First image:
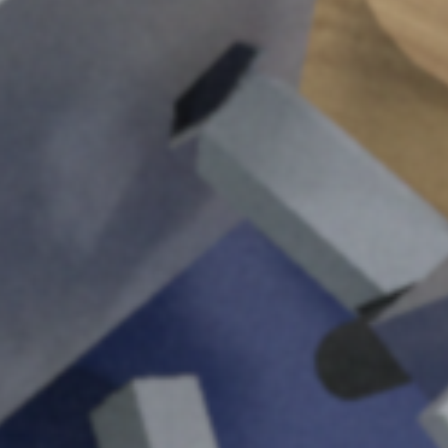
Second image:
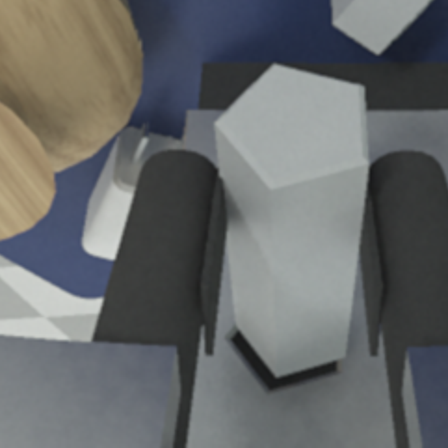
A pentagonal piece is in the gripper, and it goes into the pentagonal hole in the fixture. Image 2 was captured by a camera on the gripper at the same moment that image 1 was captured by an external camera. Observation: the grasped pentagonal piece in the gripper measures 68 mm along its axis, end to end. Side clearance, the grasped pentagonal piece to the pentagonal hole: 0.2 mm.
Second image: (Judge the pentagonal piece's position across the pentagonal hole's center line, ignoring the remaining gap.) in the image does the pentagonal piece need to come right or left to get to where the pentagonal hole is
left
